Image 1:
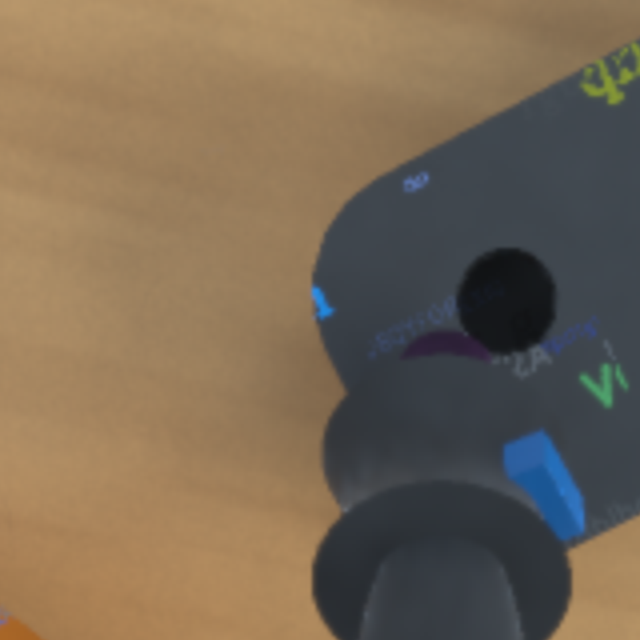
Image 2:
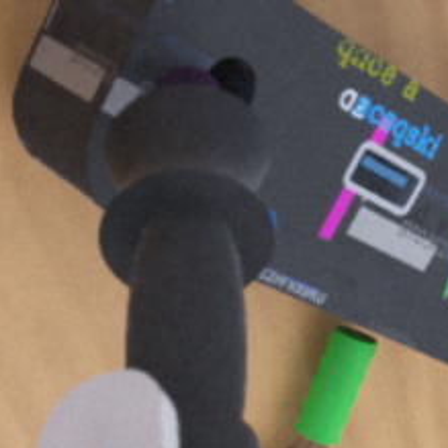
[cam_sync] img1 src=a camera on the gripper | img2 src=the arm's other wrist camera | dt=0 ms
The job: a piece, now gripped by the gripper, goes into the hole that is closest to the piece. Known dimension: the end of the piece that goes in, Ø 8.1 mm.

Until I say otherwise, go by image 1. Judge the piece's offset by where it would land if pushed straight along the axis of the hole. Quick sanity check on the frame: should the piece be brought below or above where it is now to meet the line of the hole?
Above
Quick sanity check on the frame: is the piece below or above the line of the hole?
Below
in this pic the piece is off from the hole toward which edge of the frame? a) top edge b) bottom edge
b
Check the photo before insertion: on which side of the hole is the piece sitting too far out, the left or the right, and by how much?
The left, 5.2 mm
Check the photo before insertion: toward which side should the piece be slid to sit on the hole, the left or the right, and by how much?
The right, 5.2 mm
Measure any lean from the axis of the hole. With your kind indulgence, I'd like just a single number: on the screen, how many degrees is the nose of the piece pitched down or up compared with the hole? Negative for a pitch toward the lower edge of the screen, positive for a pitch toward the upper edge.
+35°
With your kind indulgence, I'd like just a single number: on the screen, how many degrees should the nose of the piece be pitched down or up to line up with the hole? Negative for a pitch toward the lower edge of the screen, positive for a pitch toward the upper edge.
-35°
